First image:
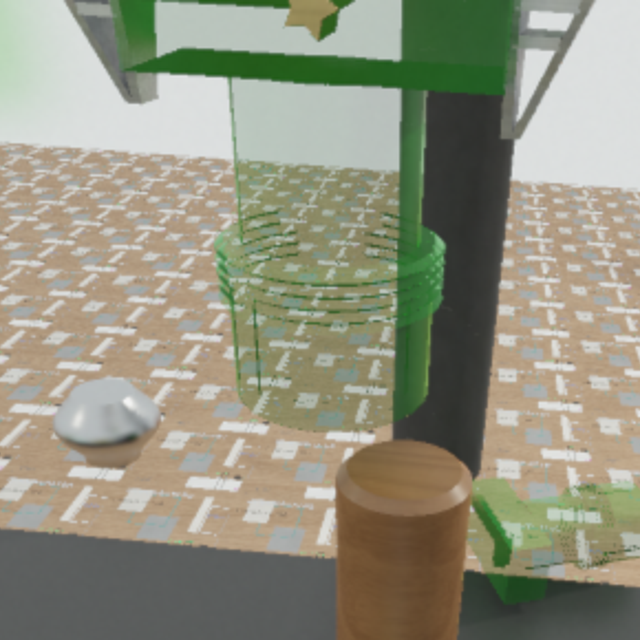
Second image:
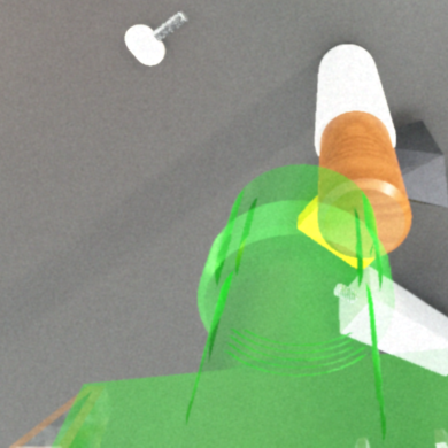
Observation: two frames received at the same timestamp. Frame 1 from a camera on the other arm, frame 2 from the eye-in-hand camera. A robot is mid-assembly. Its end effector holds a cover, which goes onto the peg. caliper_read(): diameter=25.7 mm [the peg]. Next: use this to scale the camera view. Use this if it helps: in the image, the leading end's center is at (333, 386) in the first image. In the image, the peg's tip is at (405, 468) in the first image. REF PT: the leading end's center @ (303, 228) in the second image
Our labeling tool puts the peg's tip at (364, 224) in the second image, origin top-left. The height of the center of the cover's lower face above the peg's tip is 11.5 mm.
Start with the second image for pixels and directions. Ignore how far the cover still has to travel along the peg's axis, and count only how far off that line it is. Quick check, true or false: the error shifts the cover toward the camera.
True

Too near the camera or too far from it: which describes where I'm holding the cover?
Too near the camera.

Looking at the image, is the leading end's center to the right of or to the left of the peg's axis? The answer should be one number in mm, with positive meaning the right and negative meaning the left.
-15.8

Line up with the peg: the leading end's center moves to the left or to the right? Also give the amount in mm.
15.8 mm right

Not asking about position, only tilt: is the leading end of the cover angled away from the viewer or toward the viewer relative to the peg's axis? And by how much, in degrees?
1° toward

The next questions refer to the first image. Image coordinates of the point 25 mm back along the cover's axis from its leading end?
(331, 255)

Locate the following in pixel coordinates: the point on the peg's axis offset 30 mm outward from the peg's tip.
(412, 314)

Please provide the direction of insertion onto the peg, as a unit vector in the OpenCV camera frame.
[-0.05, 0.83, 0.55]

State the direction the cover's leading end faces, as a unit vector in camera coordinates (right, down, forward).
[-0.04, 0.82, 0.57]

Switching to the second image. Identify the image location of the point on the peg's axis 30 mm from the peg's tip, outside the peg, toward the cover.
(373, 299)

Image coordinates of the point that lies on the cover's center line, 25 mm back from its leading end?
(297, 299)

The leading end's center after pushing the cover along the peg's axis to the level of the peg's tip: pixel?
(305, 204)

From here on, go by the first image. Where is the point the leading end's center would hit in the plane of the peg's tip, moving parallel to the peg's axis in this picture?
(333, 439)

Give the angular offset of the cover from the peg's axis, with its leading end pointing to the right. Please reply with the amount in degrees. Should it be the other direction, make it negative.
1

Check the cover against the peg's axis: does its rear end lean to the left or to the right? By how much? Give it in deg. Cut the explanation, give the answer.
1° left
